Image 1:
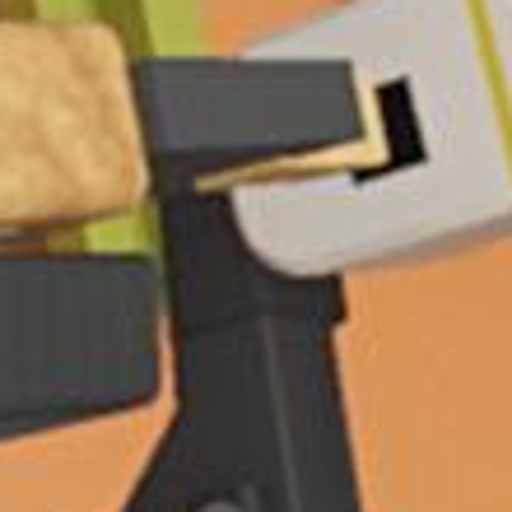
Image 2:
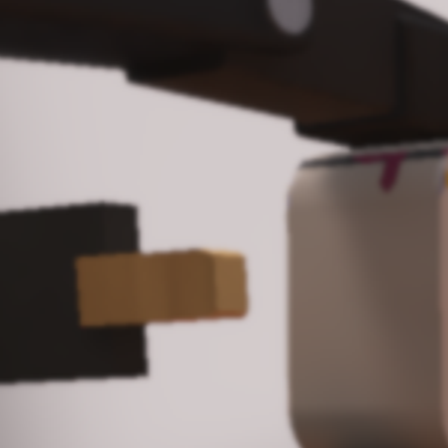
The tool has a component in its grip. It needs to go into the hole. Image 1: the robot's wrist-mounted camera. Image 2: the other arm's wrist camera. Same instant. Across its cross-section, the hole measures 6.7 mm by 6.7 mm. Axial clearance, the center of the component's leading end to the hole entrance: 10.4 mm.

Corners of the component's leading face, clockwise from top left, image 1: [307, 98], [370, 79], [385, 154], [322, 171]
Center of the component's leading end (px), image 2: [232, 283]
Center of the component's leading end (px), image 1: [346, 125]
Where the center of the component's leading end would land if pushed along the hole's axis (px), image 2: [327, 278]
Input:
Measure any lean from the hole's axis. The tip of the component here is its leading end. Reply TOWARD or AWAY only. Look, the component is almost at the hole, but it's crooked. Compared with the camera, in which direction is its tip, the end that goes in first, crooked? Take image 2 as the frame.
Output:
AWAY
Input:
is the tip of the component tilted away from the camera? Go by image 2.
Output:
yes
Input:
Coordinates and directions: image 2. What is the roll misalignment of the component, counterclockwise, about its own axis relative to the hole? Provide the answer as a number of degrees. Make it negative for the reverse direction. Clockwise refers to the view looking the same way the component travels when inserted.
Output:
-4
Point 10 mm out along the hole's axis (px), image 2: [241, 316]
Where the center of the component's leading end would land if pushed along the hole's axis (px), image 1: [418, 129]
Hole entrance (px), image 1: [380, 131]
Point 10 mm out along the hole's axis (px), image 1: [310, 128]
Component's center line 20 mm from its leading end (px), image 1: [182, 131]
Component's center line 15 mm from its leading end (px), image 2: [99, 292]
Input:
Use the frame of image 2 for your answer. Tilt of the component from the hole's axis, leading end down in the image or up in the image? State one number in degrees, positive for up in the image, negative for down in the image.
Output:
1
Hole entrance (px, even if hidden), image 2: [332, 312]
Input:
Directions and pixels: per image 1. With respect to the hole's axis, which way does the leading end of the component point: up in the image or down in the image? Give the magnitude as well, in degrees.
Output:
2 deg up
